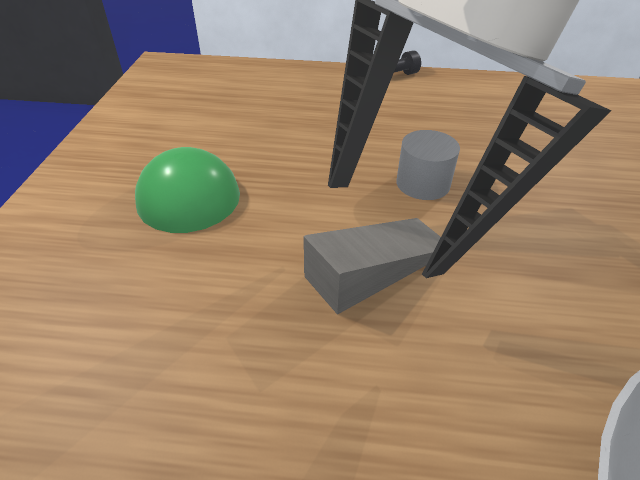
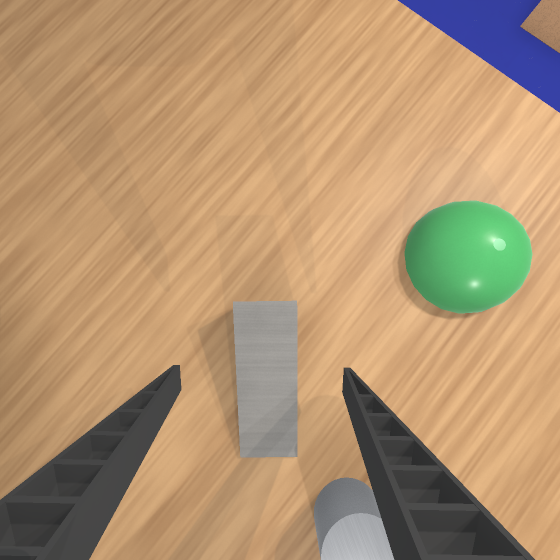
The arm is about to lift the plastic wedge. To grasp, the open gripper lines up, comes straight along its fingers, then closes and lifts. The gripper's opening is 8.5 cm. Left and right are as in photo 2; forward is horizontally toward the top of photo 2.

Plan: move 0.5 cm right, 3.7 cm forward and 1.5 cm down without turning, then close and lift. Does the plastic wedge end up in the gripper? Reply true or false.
true

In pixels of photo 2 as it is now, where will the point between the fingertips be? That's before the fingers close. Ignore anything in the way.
(271, 308)

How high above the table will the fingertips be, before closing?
2.2 cm

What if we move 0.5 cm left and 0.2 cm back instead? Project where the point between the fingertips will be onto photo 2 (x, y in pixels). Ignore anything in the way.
(251, 382)

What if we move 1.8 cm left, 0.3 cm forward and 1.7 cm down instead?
(231, 367)

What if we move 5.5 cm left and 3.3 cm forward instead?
(160, 314)

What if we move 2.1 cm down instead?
(263, 371)

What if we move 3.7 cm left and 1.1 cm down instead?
(196, 374)

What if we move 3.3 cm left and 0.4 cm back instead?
(198, 386)
